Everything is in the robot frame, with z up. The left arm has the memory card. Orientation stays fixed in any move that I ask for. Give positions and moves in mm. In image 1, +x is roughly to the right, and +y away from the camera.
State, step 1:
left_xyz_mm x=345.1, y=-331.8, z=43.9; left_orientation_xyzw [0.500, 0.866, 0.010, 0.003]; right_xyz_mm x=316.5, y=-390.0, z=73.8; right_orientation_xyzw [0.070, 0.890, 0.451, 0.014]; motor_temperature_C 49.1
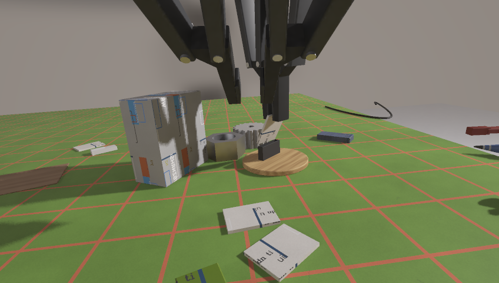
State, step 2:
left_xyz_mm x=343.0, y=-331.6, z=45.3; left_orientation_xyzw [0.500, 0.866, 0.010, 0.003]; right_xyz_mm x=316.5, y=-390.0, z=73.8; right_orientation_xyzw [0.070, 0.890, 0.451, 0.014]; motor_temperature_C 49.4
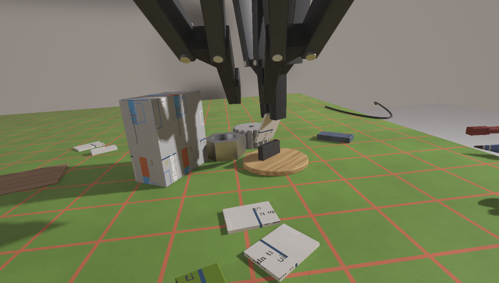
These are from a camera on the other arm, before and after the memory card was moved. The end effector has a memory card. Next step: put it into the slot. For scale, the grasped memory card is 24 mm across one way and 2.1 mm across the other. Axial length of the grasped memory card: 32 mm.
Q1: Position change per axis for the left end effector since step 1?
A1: x=-2.1, y=0.2, z=1.4
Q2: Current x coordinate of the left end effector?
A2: 343.0
